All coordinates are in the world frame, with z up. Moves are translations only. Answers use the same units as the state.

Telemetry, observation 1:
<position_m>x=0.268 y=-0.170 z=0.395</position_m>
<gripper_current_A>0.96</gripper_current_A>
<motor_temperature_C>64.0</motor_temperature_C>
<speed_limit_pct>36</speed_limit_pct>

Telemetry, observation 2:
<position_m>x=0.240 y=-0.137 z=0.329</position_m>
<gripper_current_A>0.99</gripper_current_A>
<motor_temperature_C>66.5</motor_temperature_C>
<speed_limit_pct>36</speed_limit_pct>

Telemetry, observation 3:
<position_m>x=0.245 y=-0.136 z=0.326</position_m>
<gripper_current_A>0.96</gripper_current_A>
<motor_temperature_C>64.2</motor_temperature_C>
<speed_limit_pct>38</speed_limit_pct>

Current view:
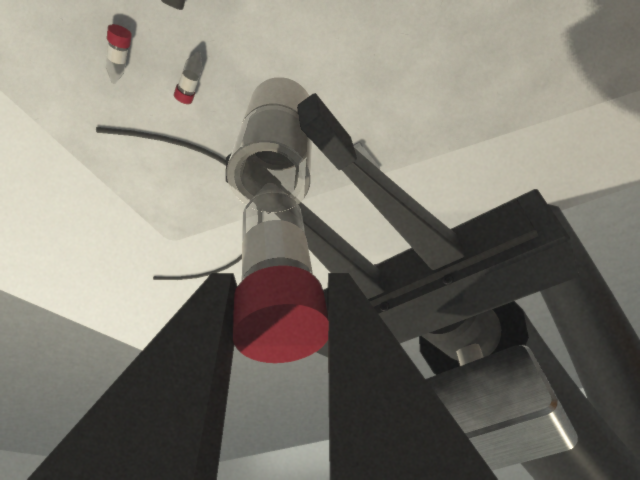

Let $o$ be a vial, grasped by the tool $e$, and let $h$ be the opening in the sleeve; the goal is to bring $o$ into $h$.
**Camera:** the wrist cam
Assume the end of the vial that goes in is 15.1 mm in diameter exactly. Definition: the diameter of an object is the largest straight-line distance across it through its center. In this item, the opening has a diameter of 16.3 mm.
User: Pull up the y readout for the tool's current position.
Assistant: -0.136
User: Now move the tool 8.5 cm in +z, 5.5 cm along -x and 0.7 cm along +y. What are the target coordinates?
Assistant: x=0.190 y=-0.129 z=0.411
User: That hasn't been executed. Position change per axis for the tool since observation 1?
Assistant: x=-0.023 y=0.034 z=-0.069
